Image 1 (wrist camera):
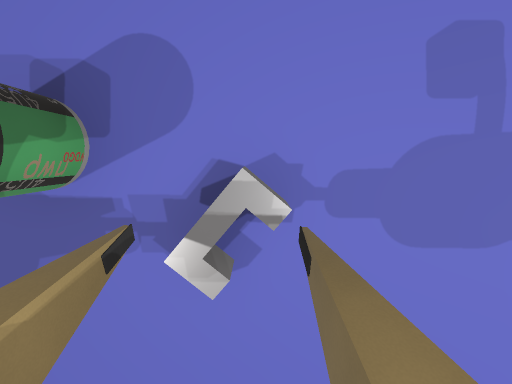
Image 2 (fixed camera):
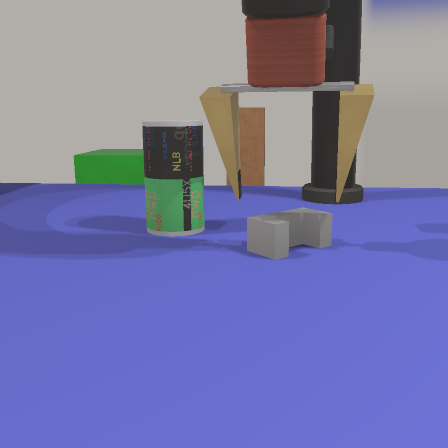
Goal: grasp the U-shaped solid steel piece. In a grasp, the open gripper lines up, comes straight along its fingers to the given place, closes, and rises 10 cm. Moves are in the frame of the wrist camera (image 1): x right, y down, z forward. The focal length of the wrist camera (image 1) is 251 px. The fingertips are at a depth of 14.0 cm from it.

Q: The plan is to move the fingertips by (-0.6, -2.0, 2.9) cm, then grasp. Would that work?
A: No.

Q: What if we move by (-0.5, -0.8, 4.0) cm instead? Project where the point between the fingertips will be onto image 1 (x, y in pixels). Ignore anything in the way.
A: (218, 212)

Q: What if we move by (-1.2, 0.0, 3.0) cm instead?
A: (205, 225)

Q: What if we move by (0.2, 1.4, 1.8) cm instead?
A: (223, 250)
